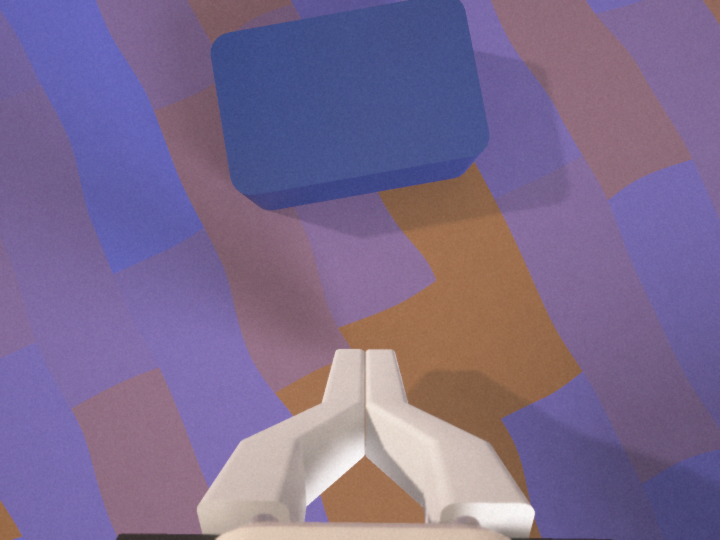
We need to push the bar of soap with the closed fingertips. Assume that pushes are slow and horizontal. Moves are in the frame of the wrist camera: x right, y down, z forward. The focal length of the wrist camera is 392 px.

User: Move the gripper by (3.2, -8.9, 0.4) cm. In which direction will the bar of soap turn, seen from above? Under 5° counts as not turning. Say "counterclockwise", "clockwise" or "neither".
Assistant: counterclockwise

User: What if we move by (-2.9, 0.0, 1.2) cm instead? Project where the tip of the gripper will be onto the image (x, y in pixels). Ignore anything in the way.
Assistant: (281, 366)
